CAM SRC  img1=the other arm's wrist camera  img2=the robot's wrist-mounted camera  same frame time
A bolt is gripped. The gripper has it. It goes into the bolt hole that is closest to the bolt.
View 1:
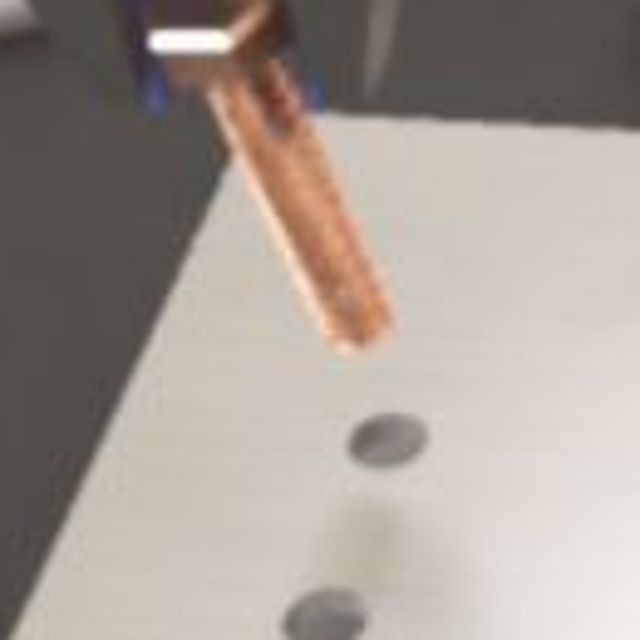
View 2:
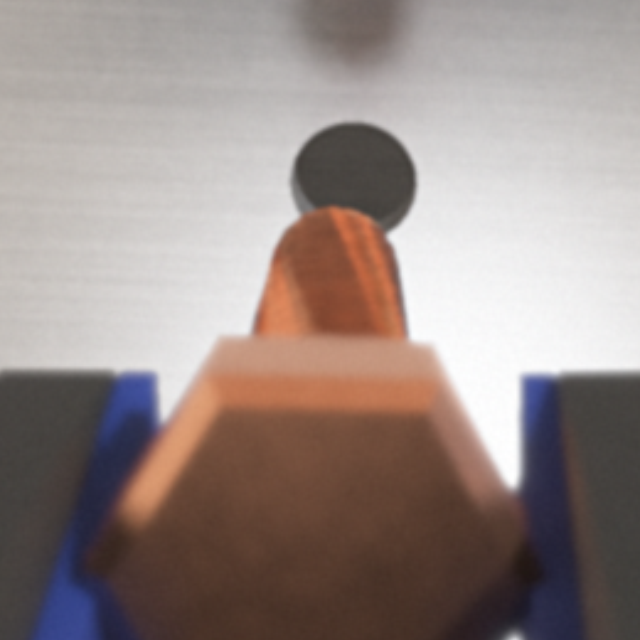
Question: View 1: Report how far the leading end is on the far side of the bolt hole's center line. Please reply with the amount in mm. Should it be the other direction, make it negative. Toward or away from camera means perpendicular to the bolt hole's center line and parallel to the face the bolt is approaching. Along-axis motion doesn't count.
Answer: -1

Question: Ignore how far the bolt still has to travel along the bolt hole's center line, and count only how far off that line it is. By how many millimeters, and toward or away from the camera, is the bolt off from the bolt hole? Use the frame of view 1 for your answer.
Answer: 1 mm toward the camera.

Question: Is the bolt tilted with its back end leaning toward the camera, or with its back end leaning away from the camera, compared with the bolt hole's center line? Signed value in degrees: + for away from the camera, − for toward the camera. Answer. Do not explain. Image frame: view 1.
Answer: -8.4

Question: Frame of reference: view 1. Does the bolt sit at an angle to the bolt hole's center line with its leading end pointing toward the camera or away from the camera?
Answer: away

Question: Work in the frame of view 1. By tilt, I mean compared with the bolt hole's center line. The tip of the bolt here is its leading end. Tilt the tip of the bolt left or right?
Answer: Left

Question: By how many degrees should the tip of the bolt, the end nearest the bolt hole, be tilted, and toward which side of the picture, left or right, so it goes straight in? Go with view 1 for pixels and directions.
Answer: 6.6° to the left
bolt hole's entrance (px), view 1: (388, 441)
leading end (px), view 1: (358, 323)
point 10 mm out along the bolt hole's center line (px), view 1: (372, 377)
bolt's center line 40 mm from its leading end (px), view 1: (242, 69)
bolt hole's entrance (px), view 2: (353, 183)
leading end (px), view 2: (334, 271)
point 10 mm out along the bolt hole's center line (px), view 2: (345, 231)
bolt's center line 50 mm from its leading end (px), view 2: (317, 577)
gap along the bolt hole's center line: 19 mm
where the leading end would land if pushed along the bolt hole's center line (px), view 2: (350, 175)
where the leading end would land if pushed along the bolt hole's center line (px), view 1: (389, 445)
